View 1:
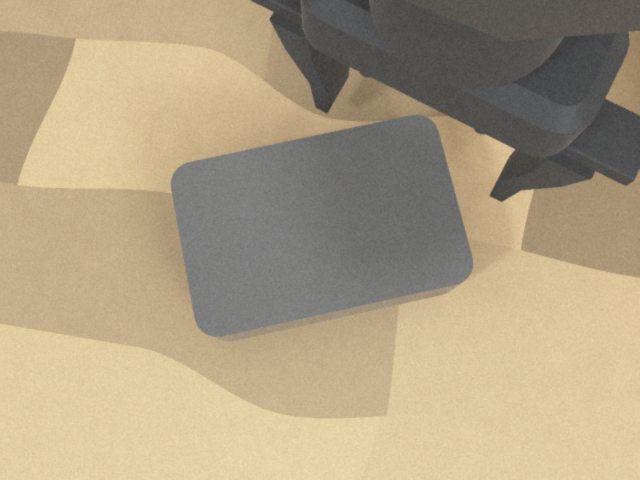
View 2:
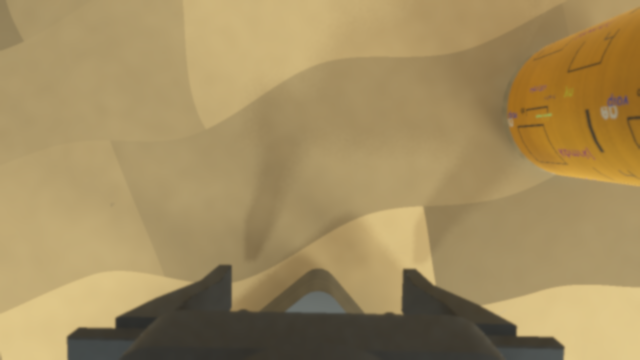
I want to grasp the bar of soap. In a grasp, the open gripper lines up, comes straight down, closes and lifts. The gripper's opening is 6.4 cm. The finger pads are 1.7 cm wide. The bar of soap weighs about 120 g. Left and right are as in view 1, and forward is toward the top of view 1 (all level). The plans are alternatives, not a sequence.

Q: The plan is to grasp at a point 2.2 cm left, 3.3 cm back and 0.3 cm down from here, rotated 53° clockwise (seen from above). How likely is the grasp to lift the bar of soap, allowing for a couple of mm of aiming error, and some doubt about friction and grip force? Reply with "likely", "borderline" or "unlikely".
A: borderline

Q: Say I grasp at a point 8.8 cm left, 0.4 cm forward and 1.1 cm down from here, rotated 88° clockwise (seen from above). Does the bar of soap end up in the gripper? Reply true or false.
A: false
